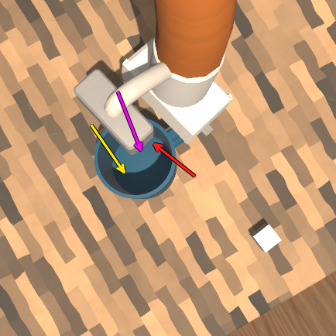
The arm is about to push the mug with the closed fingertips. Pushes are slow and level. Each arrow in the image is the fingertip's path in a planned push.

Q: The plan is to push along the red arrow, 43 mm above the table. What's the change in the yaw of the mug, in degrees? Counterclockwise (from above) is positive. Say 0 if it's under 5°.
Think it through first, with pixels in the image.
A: The push goes from (194, 175) to (154, 144).
In the image, it goes mostly left.
The center of mass is at (144, 159).
The push's line passes above the center of mass.
Pushing left, above the center of mass, turns it counterclockwise.
Answer: 38
